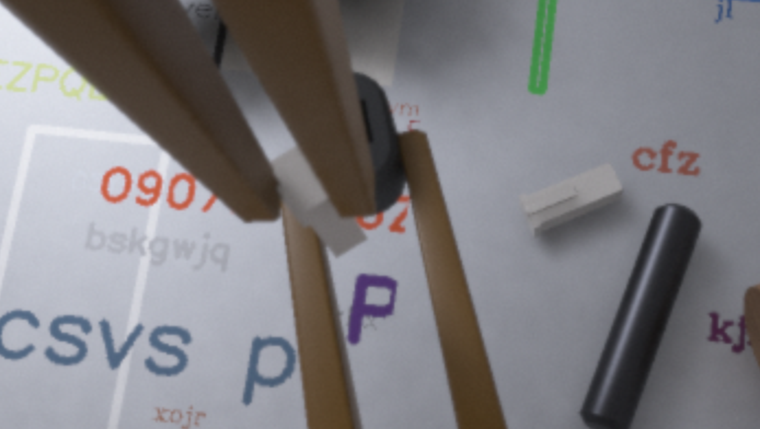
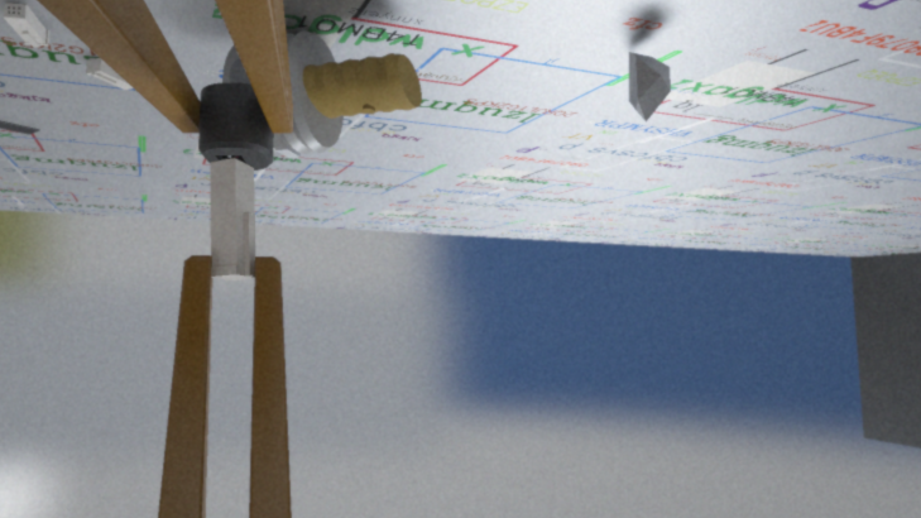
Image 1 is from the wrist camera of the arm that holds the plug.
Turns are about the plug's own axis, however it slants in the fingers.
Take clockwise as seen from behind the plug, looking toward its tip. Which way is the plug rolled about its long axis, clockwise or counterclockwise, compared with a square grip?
counterclockwise

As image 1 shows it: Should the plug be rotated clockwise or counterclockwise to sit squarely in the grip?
clockwise
